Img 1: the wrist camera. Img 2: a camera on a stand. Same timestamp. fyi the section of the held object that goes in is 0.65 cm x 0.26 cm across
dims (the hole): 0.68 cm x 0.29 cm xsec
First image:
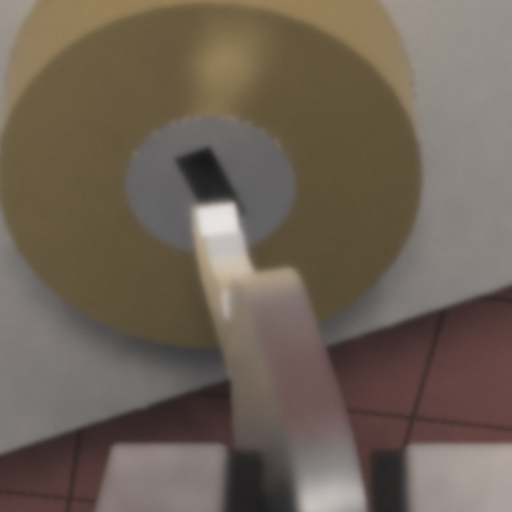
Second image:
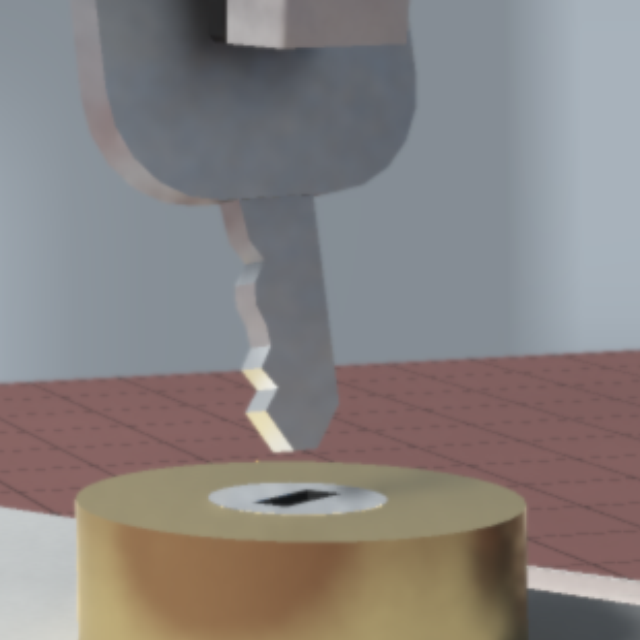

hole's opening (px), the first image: [210, 186]
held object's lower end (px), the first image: [210, 214]
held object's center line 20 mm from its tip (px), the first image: [263, 392]
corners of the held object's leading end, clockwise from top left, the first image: [191, 205], [227, 200], [228, 222], [192, 227]
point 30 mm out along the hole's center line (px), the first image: [211, 468]
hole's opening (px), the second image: [297, 498]
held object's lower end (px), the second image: [295, 450]
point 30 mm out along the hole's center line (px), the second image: [290, 81]
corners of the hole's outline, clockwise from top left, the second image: [251, 503], [307, 489], [341, 494], [286, 507]
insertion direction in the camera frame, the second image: [0.03, 1.00, 0.05]
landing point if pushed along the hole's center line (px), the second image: [296, 498]
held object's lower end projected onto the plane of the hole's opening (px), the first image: [209, 184]

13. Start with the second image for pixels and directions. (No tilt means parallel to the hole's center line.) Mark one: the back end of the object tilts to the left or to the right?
left

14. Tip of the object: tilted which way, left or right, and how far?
6° to the right

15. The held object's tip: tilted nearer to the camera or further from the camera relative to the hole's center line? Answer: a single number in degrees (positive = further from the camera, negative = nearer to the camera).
-8

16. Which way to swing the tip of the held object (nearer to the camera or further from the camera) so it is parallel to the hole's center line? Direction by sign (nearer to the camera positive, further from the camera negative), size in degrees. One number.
-8

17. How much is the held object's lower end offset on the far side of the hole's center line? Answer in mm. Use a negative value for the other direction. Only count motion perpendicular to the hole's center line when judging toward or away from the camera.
0

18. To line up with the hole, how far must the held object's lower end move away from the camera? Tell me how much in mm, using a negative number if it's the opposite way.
0

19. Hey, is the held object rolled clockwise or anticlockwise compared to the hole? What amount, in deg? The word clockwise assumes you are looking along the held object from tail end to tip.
21° clockwise

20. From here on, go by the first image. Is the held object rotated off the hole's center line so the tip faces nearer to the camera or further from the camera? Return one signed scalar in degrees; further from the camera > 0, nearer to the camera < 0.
1

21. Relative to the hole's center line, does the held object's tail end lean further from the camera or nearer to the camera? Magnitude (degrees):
1° nearer
